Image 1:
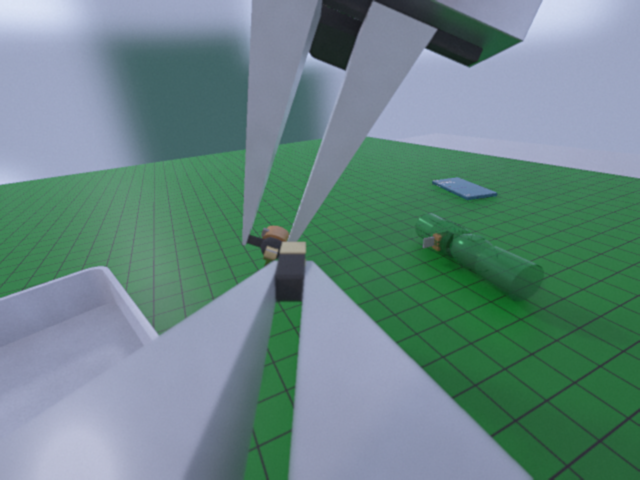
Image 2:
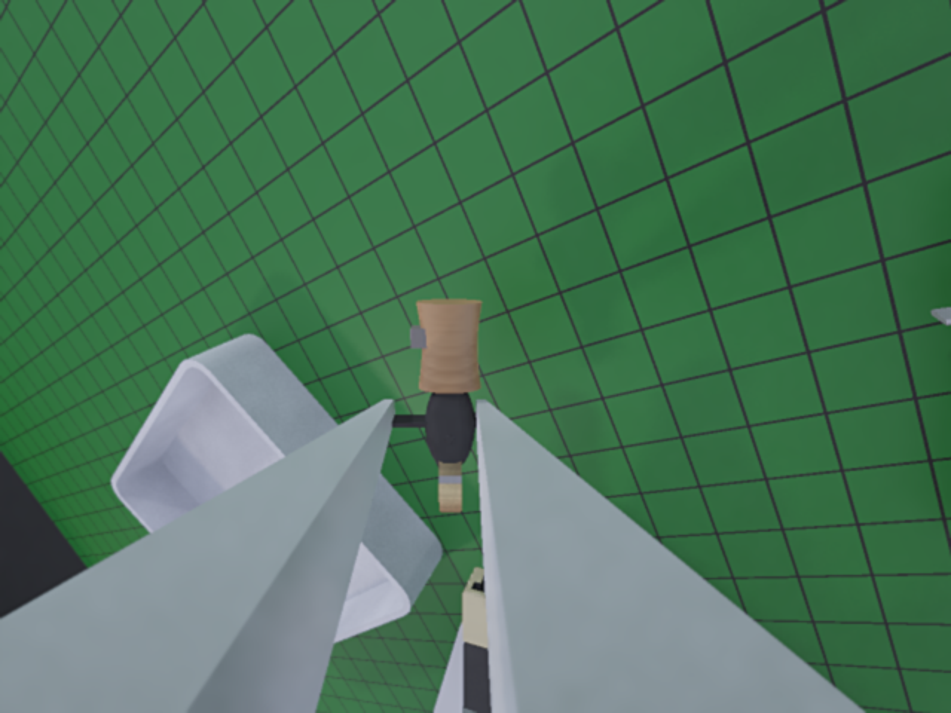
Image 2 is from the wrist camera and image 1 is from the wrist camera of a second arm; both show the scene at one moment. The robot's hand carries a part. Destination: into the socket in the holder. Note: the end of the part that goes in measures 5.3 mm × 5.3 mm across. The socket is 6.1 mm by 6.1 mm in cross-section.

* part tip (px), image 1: x=267, y=262
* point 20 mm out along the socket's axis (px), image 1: x=296, y=238
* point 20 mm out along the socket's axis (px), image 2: x=489, y=506
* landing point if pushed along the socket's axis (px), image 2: x=451, y=548
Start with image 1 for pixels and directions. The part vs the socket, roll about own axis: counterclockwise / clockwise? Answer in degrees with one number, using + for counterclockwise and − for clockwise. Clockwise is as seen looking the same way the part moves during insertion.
19
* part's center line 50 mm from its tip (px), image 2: x=449, y=309
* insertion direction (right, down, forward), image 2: [0.00, 0.96, 0.26]
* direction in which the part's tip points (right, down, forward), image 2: [0.00, 0.96, 0.26]
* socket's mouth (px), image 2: x=487, y=582
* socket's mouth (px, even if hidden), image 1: x=294, y=252
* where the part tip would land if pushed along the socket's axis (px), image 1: x=264, y=273
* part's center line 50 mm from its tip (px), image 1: x=277, y=233
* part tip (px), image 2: x=450, y=507
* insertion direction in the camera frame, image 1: [0.02, 0.29, -0.96]
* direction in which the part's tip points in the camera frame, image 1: [0.02, 0.29, -0.96]
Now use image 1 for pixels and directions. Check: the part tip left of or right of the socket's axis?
left
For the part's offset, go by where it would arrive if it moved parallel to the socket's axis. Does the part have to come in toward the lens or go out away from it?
in
